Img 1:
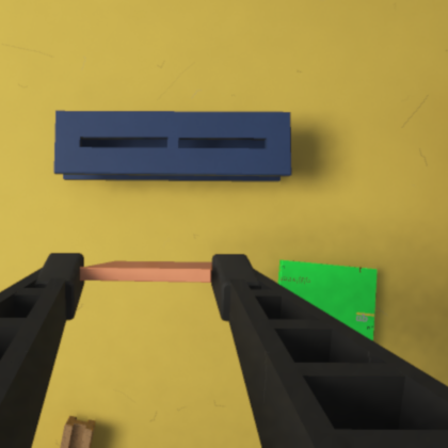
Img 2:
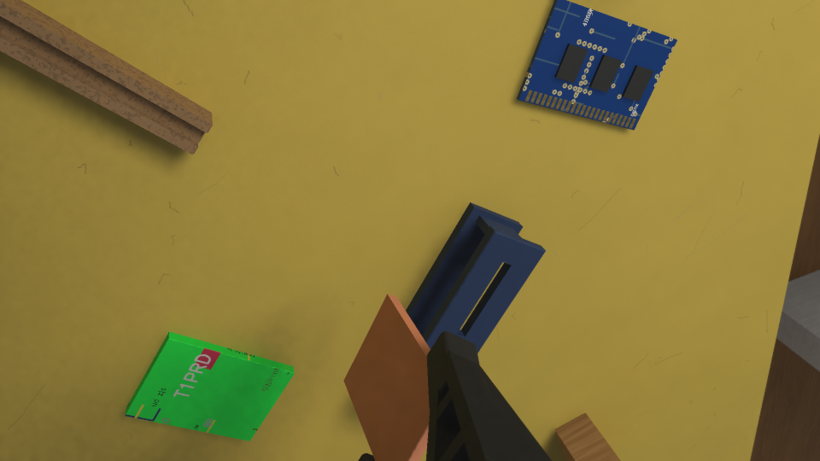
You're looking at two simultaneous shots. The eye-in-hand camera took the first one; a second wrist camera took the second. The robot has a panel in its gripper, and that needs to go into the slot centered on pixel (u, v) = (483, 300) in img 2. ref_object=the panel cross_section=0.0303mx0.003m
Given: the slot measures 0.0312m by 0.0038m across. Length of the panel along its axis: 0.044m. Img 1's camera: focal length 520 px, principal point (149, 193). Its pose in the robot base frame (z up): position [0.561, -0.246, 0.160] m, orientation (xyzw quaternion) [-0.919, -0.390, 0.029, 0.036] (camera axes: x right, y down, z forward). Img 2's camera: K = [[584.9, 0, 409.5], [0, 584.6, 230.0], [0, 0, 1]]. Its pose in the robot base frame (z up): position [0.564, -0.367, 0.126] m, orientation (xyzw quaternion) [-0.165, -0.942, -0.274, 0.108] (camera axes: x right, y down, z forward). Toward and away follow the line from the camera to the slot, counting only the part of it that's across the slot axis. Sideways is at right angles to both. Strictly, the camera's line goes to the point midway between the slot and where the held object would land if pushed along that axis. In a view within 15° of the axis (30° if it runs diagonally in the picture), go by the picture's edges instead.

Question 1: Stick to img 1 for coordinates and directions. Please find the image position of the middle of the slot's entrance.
(123, 142)
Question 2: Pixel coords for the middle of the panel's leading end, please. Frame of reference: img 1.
(162, 266)
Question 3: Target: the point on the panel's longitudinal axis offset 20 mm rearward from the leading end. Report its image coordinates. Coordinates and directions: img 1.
(155, 269)
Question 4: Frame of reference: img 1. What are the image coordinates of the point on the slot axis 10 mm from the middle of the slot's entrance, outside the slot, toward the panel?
(121, 136)
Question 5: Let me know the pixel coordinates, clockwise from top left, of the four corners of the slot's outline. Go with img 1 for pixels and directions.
(79, 136), (167, 137), (167, 147), (79, 147)
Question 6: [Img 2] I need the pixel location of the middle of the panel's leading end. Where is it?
(369, 338)
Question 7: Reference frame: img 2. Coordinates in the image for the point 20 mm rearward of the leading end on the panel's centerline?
(390, 381)
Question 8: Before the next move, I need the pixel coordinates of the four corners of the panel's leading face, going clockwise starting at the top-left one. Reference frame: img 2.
(387, 293), (396, 296), (352, 382), (343, 380)
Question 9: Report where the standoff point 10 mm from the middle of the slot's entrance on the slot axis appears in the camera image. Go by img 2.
(495, 318)
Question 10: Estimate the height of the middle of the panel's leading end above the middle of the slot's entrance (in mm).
17.4
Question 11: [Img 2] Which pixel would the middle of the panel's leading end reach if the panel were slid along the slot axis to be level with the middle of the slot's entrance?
(356, 303)
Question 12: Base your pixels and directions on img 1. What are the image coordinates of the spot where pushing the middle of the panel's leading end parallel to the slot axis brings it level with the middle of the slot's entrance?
(162, 263)
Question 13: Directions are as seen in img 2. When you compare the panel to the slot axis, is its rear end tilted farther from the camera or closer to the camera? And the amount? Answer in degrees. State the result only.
3° closer
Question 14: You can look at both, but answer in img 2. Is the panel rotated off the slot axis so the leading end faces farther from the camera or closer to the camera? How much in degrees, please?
3° farther
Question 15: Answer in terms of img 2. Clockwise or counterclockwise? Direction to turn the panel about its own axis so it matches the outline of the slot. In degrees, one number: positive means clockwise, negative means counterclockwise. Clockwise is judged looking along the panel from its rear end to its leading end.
0
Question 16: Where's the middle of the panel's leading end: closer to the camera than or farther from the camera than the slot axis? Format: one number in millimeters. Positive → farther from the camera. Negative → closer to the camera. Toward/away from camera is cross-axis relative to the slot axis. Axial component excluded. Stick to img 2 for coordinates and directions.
-24.7
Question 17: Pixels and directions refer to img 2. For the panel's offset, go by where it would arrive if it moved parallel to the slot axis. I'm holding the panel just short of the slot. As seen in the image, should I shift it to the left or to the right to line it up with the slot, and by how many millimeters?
To the right, 37.2 mm
